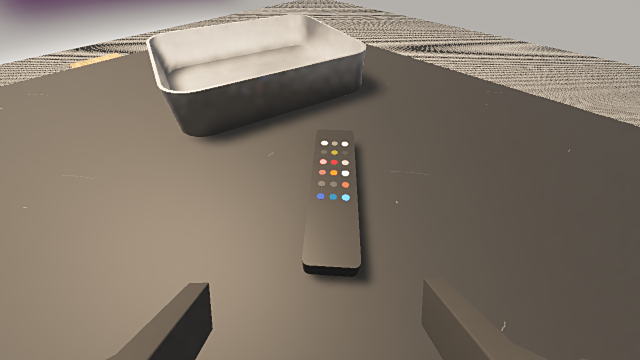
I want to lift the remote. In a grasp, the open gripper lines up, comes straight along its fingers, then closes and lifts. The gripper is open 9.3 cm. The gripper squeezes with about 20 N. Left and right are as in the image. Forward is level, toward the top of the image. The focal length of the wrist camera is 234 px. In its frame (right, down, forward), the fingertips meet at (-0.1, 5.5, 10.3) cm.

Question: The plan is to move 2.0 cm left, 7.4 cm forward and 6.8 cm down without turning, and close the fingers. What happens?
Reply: A finger hits the remote on the way in.
